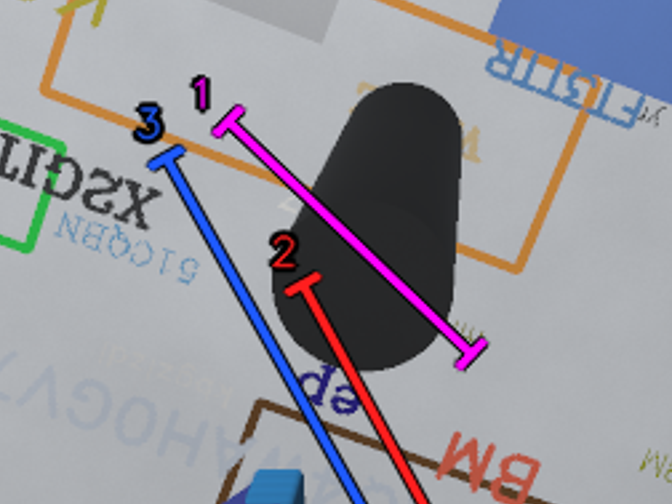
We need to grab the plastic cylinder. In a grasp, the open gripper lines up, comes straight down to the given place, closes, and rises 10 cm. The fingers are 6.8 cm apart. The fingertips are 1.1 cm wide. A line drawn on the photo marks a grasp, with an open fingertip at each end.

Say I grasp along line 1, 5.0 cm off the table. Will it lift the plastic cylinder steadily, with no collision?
Yes.
